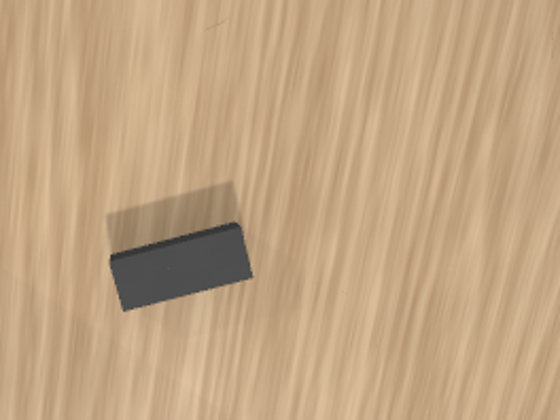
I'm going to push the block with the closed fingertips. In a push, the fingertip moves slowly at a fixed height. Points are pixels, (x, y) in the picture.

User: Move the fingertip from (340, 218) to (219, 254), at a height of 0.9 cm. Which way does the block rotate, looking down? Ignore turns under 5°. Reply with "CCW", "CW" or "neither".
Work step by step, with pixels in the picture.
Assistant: In the picture, it goes mostly left.
The center of mass is at (180, 265).
The push's line passes through the center of mass.
Pushing left, through the center of mass, slides it with almost no turn.
Answer: neither
